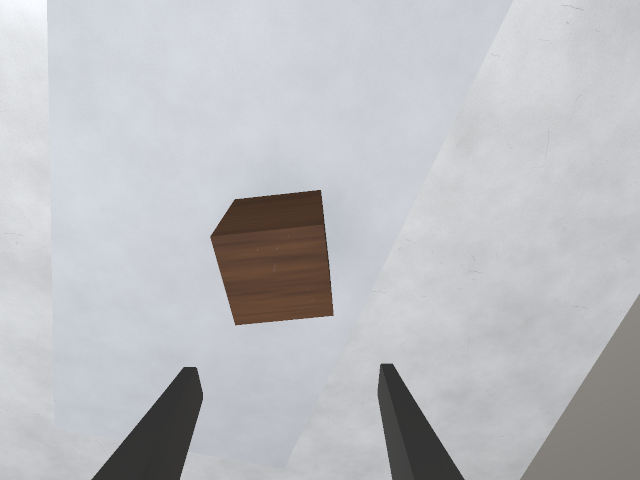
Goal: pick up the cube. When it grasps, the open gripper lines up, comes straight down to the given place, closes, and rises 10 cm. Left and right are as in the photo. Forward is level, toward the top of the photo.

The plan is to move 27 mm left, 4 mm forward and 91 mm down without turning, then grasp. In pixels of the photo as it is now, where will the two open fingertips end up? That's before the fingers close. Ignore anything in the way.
(200, 254) and (308, 253)

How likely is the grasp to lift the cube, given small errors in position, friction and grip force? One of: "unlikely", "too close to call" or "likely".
unlikely

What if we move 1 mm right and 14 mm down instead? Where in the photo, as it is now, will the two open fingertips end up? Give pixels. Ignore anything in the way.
(213, 352) and (375, 349)

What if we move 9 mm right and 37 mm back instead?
(236, 443) and (393, 439)

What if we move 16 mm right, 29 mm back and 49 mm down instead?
(266, 344) and (387, 342)

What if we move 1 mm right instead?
(203, 381) and (381, 378)
